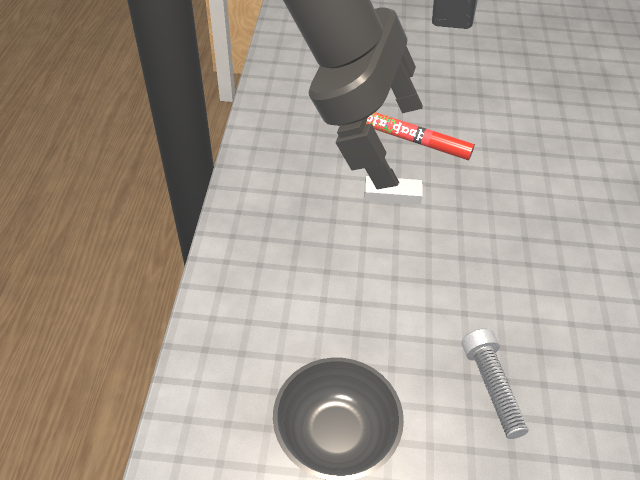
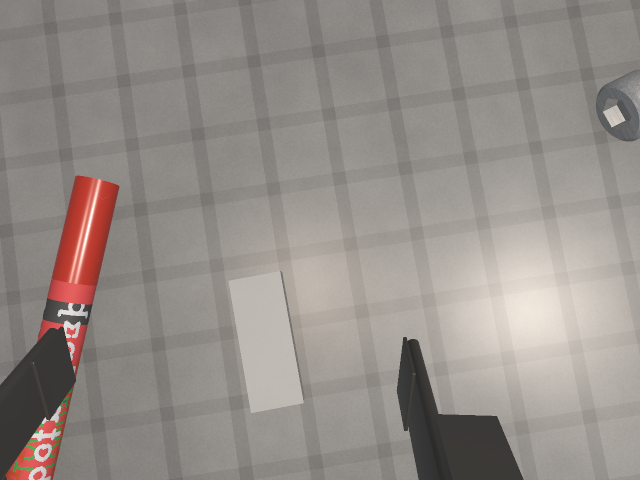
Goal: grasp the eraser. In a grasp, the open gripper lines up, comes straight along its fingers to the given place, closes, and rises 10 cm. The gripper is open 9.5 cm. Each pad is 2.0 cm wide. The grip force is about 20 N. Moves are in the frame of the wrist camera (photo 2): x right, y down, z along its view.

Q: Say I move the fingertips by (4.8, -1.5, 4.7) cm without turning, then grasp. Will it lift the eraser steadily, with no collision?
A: No

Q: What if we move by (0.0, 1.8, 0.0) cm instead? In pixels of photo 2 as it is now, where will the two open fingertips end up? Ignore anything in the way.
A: (70, 418) and (399, 428)

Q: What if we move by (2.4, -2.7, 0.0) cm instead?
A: (153, 262) and (482, 272)

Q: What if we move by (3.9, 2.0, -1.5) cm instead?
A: (190, 444) and (559, 456)

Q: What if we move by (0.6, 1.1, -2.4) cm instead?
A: (43, 425) and (440, 437)
